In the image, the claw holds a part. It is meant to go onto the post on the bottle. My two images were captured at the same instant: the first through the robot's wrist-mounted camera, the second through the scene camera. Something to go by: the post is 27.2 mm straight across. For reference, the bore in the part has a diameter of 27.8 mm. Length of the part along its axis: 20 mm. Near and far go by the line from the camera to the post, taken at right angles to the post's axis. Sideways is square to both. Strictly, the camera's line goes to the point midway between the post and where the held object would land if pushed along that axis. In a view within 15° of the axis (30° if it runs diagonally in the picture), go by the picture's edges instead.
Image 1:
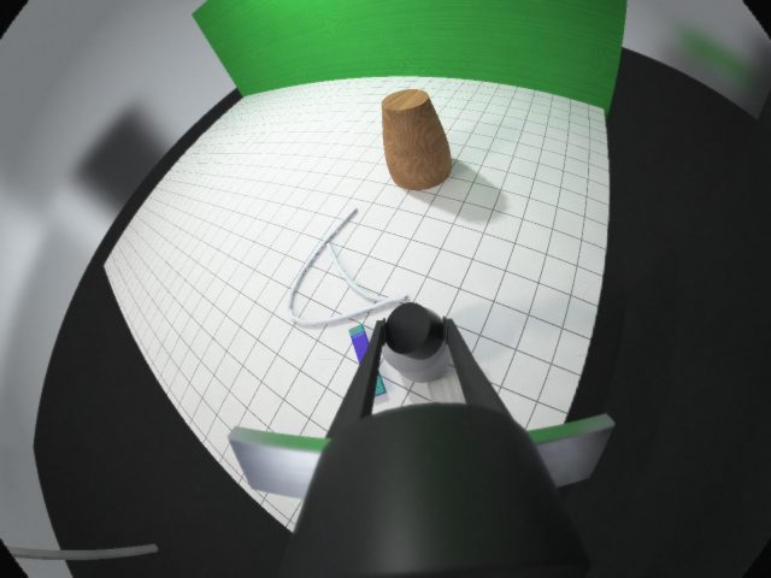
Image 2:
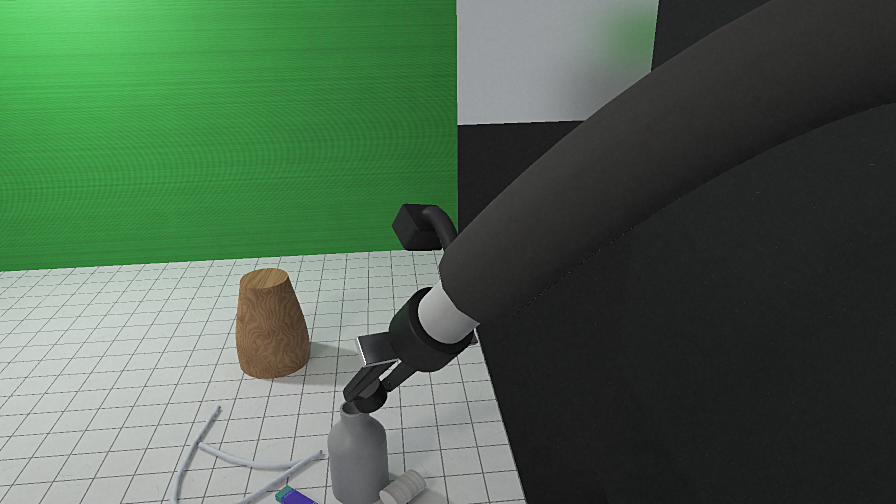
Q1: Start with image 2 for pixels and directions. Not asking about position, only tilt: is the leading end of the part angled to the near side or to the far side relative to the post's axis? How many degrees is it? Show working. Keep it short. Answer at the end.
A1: Leading end at (372, 399)
10 mm back along its center line: (367, 393)
If it were straight, that would be at (371, 391)
The difference has a component of 1.0 px to the near side
At about 0.65 px/mm, that's 1.0 / 0.65 = 1.5 mm
Its rear end leans asin(1.5 / 10) = 9° that way, so its leading end points to the far side
Answer: Far side, 9 degrees
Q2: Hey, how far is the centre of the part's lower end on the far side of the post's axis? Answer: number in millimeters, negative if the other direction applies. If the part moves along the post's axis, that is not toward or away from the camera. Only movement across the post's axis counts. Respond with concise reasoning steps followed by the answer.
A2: Image 2: leading end at (372, 399), post at (354, 407)
Image 1: leading end at (422, 335), post at (405, 324)
Let g be the gap along the axis, d the offset away from image 2's camera, and s the offset to the right in image 2
s ≈ 16.8 mm
In image 2 it looks 4.4 mm out along the axis: 0.8 g + 0.6 d - 0.01 s = 4.4
In image 1 it looks 5.8 mm across the axis (right is positive): 0.79 d + 0.62 s = 5.8
Solving: g = 10.1 mm, d = -5.8 mm
Answer: -5.8
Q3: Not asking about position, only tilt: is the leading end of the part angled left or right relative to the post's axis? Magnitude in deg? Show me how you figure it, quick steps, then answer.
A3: Leading end at (372, 399)
10 mm back along its center line: (367, 393)
If it were straight, that would be at (371, 391)
The difference has a component of 3.7 px left
At about 1.1 px/mm, that's 3.7 / 1.1 = 3.4 mm
Its rear end leans asin(3.4 / 10) = 20° that way, so its leading end points right
Answer: Right, 20 degrees
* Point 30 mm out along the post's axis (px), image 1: (395, 307)
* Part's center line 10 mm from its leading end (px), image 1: (414, 331)
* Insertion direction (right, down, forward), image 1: [0.24, 0.43, 0.87]
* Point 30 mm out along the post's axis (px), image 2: (351, 380)
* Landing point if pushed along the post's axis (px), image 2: (372, 408)
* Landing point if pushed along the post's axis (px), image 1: (424, 340)
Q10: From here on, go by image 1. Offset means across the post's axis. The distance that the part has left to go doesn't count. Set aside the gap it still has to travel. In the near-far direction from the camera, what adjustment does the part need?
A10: Move it farther from the camera.
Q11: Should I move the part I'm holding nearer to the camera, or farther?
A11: I should move it farther.
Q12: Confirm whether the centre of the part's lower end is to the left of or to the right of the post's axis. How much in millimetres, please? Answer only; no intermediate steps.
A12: Right, 6.6 mm
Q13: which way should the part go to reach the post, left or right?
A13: left
